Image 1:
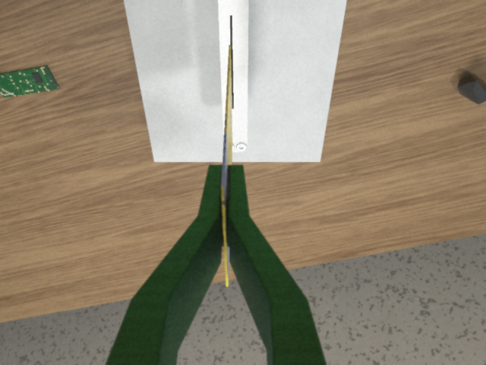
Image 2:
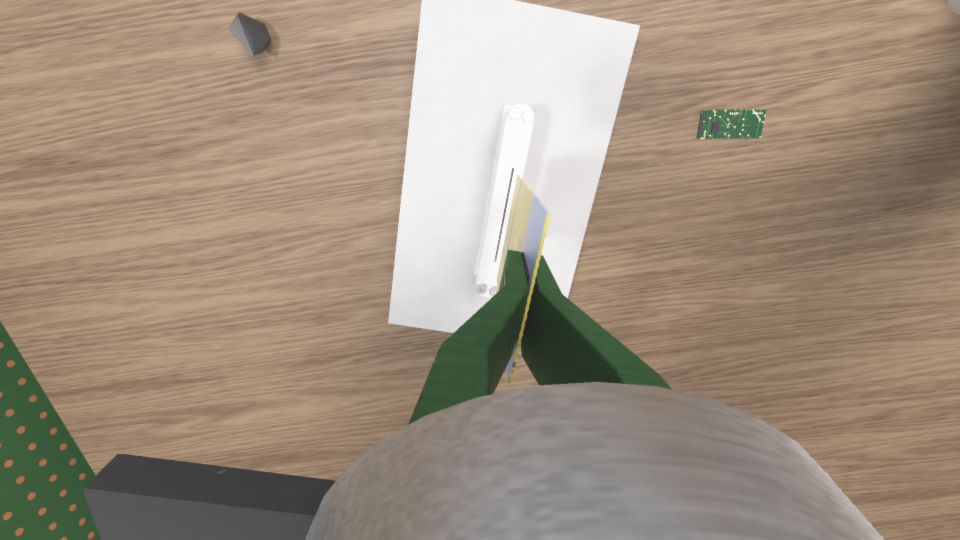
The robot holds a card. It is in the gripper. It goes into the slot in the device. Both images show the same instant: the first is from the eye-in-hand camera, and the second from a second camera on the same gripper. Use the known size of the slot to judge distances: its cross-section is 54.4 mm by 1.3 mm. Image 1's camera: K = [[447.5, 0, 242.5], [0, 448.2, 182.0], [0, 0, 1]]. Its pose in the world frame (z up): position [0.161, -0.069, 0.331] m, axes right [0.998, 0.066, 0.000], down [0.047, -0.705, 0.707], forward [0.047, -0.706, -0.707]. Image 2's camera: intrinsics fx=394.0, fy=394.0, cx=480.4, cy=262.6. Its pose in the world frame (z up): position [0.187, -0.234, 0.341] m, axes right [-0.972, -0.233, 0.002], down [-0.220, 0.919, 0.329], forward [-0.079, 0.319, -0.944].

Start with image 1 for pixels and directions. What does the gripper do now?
It's lined up and straight, so guide it straight in.
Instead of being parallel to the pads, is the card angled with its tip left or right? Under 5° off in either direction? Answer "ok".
ok
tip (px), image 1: (230, 97)
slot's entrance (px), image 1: (231, 66)
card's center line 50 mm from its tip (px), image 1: (228, 169)
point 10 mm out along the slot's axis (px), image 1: (231, 76)
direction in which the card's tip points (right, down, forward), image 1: [0.00, -0.71, 0.71]
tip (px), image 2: (507, 229)
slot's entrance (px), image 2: (503, 216)
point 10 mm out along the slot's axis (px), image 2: (504, 220)
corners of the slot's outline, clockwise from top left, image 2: (511, 169), (514, 169), (496, 260), (494, 260)
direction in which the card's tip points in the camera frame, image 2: [-0.01, -0.33, 0.94]
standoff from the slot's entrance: 28.5 mm
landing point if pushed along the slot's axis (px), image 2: (503, 217)
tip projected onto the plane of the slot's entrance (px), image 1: (231, 65)
